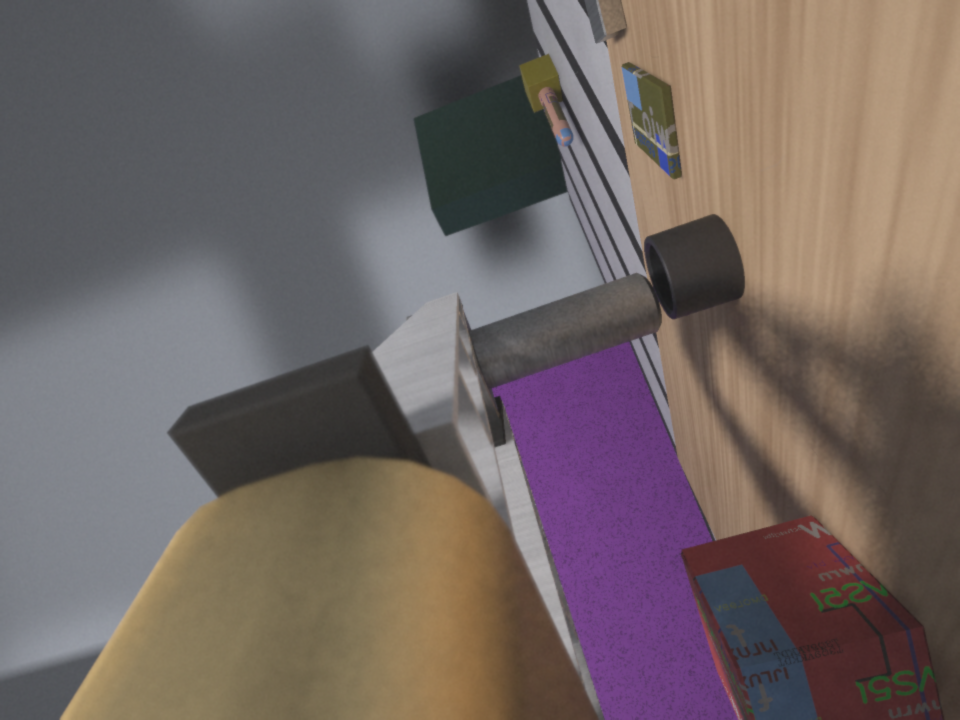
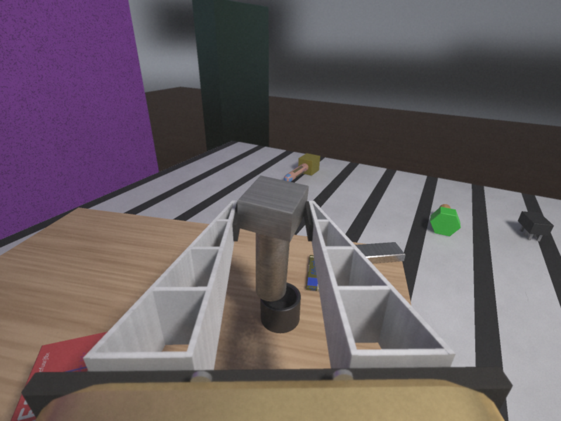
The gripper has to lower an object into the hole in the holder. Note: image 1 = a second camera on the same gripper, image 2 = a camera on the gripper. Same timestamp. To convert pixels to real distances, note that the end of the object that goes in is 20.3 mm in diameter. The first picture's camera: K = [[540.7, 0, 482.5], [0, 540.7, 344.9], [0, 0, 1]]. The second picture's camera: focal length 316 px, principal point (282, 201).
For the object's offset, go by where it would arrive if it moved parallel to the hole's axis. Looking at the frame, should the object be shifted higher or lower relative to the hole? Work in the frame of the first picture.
Higher
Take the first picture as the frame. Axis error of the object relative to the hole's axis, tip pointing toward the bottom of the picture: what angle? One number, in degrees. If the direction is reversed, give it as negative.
-1
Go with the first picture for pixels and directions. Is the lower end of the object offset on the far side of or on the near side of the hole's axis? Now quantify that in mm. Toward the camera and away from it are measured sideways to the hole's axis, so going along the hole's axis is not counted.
3.0 mm to the far side
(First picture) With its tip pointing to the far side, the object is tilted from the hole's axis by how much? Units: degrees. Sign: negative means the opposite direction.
5
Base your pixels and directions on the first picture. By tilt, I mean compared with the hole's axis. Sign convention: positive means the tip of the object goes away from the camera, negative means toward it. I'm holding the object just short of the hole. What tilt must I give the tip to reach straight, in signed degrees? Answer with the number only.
-5
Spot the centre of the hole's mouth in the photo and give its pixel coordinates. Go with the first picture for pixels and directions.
(658, 278)
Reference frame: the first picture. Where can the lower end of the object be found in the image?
(650, 300)
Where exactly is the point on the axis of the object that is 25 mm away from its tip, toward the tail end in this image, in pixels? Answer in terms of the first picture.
(576, 326)
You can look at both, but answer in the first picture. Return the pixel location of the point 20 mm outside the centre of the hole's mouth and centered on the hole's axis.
(597, 299)
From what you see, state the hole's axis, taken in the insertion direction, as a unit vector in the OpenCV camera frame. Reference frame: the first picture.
[0.94, -0.31, -0.14]
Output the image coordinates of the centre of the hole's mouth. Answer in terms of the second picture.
(280, 295)
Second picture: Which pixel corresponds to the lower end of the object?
(270, 290)
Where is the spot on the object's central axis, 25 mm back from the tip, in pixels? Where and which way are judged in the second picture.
(271, 263)
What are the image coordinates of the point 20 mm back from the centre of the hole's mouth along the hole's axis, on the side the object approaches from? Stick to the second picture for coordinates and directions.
(281, 271)
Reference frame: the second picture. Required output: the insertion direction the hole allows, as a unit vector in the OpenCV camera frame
[-0.02, 0.89, 0.46]
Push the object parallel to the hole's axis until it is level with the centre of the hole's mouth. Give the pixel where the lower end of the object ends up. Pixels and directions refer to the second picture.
(270, 295)
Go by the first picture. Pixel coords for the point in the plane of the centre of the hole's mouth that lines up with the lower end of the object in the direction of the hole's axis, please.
(662, 296)
